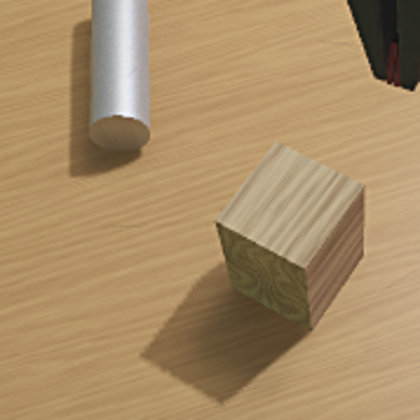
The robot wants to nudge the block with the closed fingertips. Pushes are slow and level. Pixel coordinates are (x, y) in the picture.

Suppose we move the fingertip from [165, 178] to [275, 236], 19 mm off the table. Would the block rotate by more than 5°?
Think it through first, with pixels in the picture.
In the picture, it goes mostly right.
The center of mass is at [294, 239]. Projected to the push's height, it's at [295, 247].
The push's line passes through the center of mass.
Pushing right, through the center of mass, slides it with almost no turn.
Answer: No.
